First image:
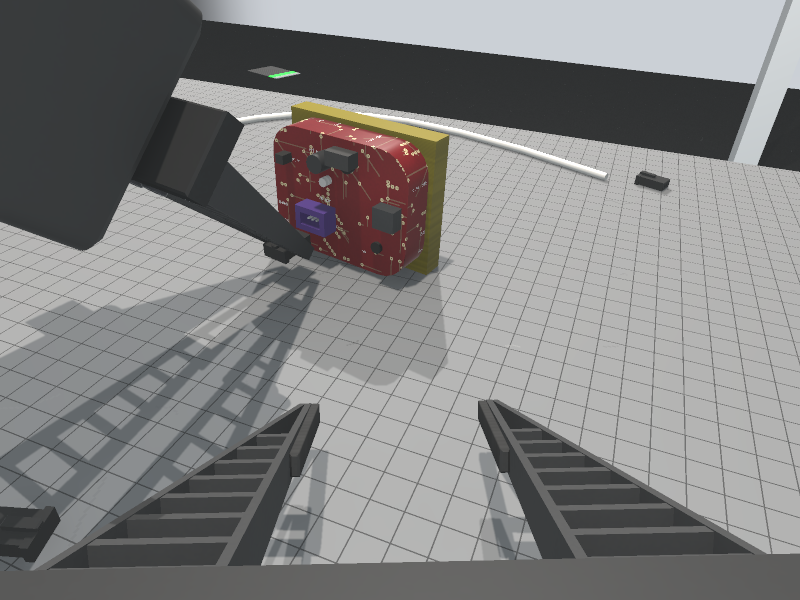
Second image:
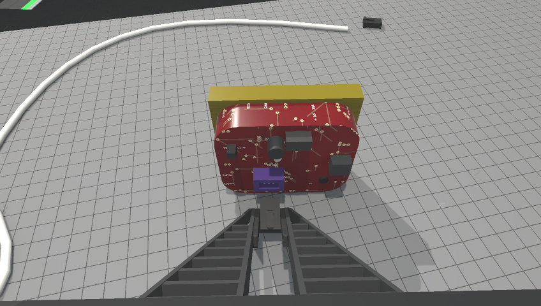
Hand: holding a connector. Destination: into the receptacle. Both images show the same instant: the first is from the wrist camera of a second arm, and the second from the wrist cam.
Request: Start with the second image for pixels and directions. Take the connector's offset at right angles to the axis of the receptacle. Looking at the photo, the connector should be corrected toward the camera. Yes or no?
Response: Yes
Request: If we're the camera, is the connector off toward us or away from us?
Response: away from us
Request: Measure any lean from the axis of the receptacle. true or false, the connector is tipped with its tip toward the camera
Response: true
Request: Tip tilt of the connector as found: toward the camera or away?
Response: As found, the tip is tilted 5° toward the camera.
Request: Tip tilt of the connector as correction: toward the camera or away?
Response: As correction, the tip should be tilted 5° away from the camera.
